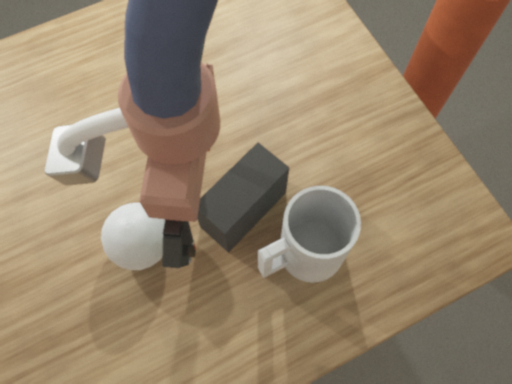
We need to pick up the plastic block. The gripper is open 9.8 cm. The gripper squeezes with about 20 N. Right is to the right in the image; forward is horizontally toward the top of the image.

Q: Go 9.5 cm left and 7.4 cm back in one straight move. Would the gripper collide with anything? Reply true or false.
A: false
